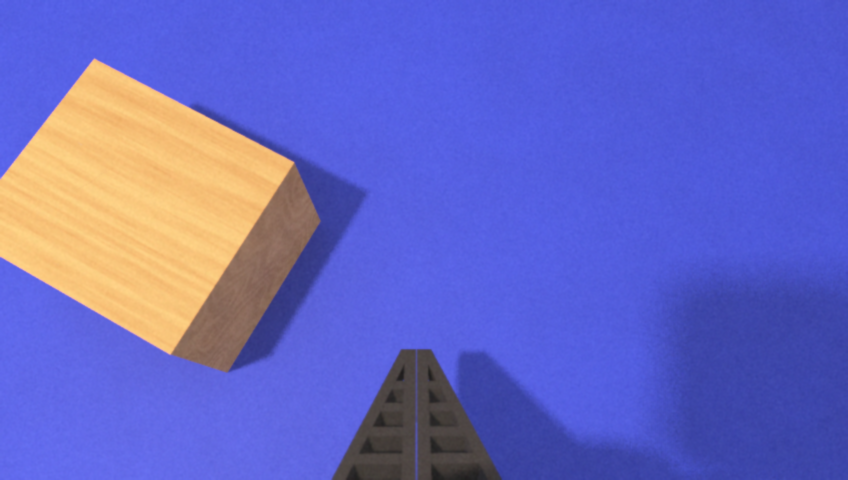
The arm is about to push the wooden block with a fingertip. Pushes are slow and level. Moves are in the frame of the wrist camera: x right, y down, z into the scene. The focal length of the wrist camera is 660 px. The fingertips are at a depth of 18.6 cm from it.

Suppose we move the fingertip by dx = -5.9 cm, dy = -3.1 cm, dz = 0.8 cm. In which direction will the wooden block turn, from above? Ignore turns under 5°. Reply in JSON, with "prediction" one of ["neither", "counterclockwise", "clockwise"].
{"prediction": "neither"}

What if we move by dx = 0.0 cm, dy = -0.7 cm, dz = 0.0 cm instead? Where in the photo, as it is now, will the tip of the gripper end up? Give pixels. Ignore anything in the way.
[416, 331]

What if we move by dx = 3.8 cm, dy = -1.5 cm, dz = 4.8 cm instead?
[525, 288]
